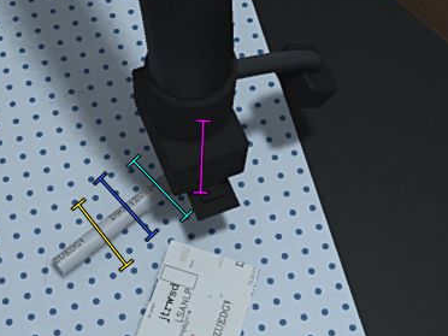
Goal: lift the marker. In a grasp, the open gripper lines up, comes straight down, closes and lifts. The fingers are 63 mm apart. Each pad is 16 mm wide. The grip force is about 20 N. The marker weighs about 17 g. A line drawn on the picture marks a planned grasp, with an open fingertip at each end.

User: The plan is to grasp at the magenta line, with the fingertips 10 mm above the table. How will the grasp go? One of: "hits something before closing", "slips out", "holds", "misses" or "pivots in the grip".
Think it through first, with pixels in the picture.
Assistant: Open fingertips: [200, 192] and [203, 121]
Way in: clear.
The fingers overlap it by 6 mm from their tips.
They meet a corner or a slope.
That's too steep for friction to hold.
Answer: slips out
